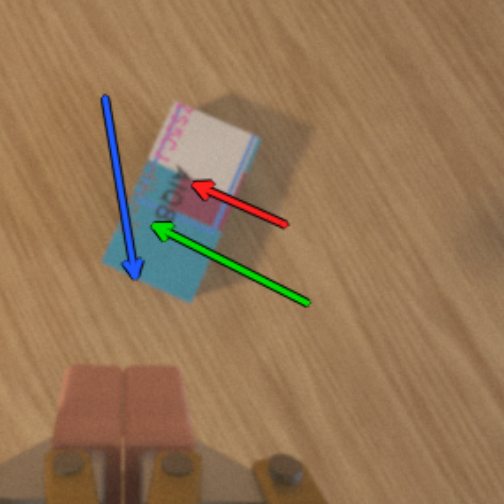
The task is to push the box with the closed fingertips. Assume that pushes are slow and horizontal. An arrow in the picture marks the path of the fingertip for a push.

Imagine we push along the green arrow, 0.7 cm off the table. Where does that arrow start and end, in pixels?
From (307, 302) to (155, 226)

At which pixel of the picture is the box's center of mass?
(179, 203)

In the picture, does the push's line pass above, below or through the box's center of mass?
Below it

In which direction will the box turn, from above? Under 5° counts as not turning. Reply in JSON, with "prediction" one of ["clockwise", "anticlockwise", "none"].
{"prediction": "clockwise"}
